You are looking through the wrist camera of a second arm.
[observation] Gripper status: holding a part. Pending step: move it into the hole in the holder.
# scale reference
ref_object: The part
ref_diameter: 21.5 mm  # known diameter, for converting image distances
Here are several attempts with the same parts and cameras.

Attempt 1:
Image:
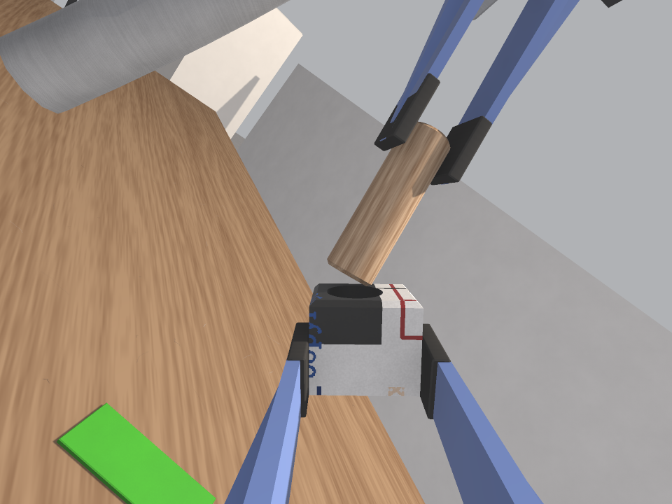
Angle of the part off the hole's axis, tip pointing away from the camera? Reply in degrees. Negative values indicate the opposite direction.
-9.6

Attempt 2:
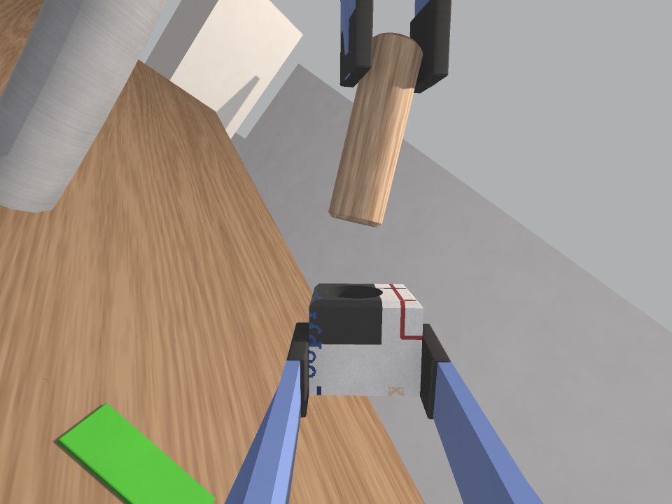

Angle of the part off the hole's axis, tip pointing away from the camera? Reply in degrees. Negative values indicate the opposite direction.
-4.1

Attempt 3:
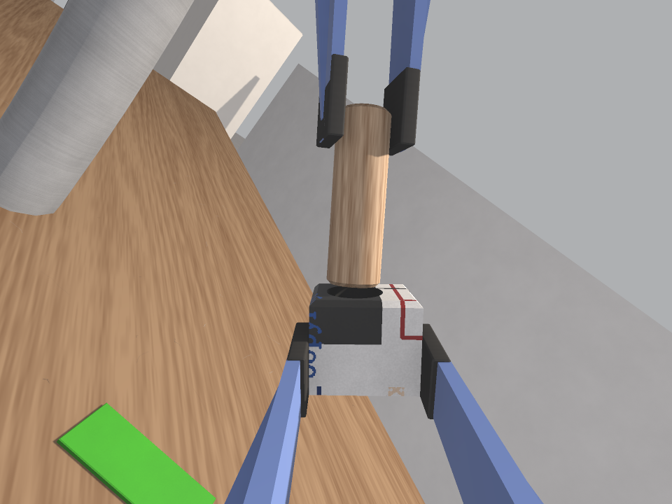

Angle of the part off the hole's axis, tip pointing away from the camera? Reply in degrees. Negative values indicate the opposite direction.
-3.9

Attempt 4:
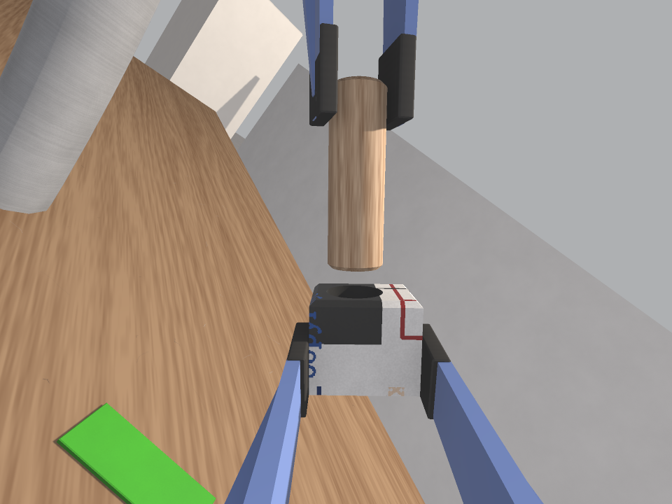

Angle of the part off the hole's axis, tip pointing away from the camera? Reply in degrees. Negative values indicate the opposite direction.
0.0
